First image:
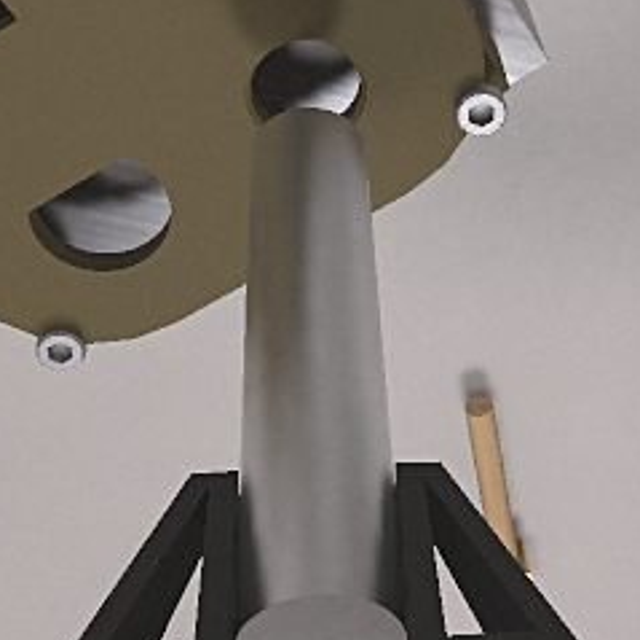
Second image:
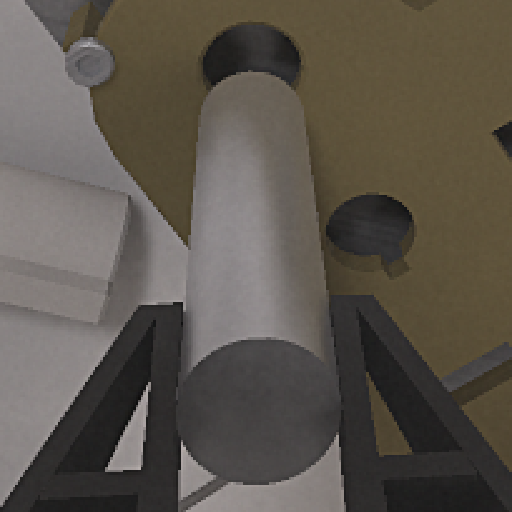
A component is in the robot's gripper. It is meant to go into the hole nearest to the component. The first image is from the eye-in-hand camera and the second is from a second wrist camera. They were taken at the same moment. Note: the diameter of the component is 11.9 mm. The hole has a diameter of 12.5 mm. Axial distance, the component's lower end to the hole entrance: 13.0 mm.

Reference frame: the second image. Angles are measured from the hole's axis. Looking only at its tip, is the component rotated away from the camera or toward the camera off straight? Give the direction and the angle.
Away from the camera, 6°

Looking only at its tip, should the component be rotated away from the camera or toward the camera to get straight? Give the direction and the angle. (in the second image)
Toward the camera, 6°
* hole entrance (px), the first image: (305, 93)
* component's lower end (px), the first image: (308, 154)
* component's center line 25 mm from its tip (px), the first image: (313, 329)
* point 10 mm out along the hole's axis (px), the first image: (306, 138)
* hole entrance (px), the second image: (252, 72)
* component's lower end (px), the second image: (252, 120)
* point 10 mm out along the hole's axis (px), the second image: (253, 109)
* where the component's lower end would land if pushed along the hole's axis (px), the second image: (250, 71)
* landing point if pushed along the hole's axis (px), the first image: (307, 94)
